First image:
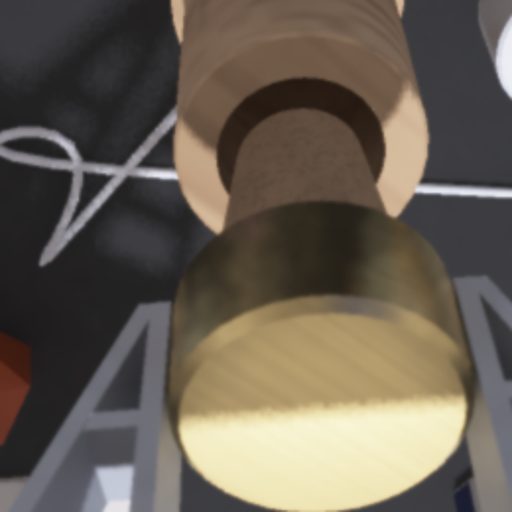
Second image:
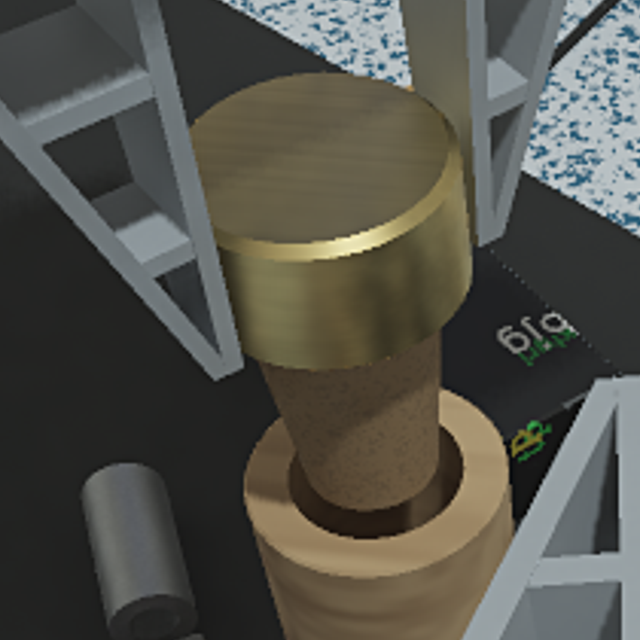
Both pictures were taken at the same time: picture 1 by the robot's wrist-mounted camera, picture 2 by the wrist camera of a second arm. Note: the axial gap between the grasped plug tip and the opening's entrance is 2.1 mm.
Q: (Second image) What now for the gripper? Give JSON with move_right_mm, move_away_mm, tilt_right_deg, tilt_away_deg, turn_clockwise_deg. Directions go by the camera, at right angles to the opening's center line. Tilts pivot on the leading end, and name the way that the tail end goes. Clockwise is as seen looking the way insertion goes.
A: {"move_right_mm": 0.2, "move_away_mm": 0.1, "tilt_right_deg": 0, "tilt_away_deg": 0, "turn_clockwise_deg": 0}

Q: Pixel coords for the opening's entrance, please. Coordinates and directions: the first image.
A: [300, 158]

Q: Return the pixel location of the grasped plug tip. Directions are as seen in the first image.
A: [300, 168]

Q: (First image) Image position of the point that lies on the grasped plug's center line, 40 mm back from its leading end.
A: [320, 413]

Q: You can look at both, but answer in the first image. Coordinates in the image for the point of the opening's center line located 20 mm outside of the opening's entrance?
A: [309, 262]

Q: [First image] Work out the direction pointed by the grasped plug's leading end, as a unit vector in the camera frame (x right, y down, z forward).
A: [-0.02, -0.75, 0.67]

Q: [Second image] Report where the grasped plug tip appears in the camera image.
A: [372, 459]

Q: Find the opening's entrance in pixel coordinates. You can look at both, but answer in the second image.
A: [376, 471]

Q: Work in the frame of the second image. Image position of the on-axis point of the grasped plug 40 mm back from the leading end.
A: [314, 164]

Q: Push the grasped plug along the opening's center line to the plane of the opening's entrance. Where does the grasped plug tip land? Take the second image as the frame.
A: [374, 472]

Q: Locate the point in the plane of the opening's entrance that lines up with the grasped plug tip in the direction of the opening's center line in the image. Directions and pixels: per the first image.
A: [299, 158]
